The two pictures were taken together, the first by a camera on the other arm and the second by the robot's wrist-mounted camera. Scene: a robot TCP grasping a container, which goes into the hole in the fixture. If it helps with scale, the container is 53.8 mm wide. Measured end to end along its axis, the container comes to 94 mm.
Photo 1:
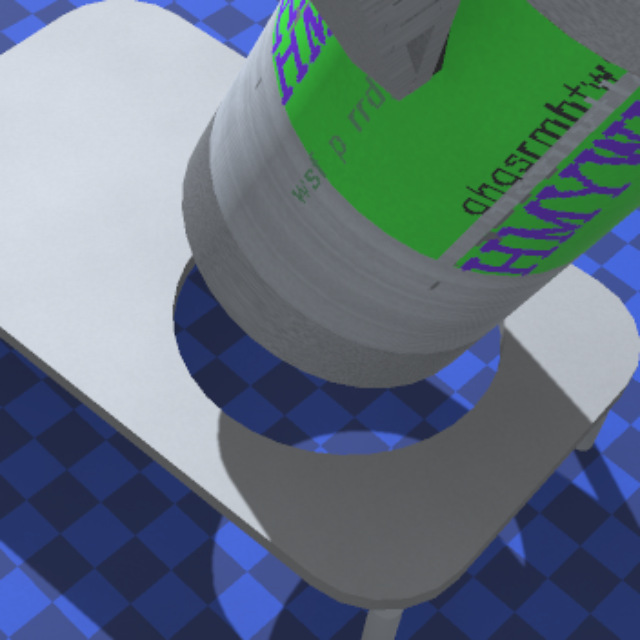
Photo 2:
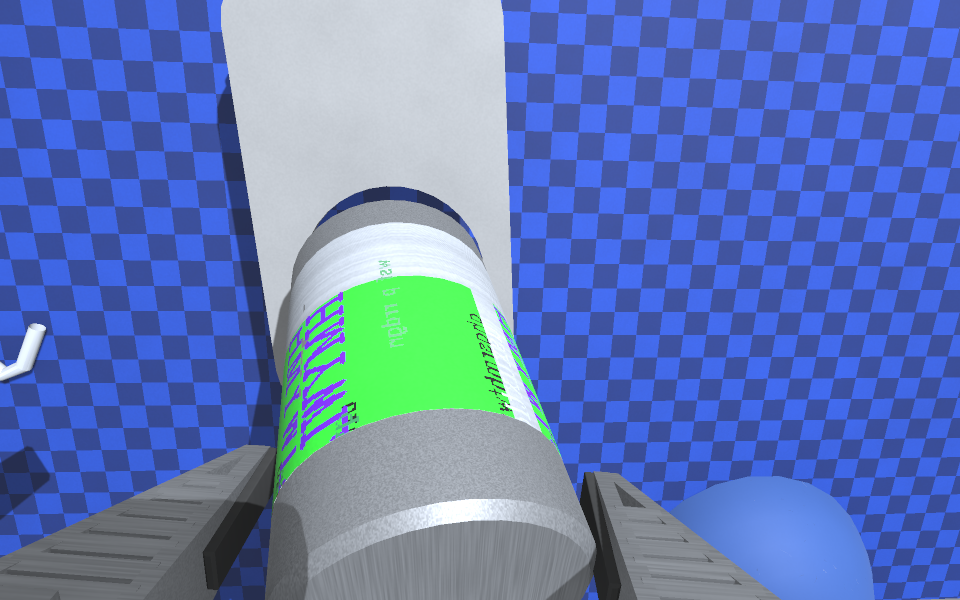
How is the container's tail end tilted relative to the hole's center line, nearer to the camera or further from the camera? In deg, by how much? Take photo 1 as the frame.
Nearer, 5°

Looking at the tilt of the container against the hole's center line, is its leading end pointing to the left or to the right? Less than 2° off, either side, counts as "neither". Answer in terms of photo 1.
Left

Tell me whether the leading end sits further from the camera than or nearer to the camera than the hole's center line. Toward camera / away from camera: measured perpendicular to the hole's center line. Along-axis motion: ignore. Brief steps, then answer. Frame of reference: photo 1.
Photo 1: leading end at (336, 241), hole at (339, 314)
Photo 2: leading end at (390, 281), hole at (394, 277)
Let g be the gap along the axis, d the offset away from photo 1's camera, and s the offset to the right in photo 1
s ≈ -2.1 mm
In photo 1 it looks 11.5 mm out along the axis: 0.63 g + 0.78 d + 0.01 s = 11.5
In photo 2 it looks 1.6 mm out along the axis: 0.25 g - 0.8 d + 0.55 s = 1.6
Solving: g = 16.3 mm, d = 1.6 mm
Answer: Further
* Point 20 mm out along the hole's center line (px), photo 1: (350, 234)
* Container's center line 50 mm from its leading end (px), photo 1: (507, 40)
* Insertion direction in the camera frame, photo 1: [-0.05, 0.54, 0.84]
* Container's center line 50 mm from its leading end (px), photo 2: (410, 410)
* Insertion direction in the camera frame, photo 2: [-0.07, -0.28, 0.96]
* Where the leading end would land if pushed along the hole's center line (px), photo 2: (394, 269)
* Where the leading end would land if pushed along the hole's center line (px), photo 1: (328, 304)
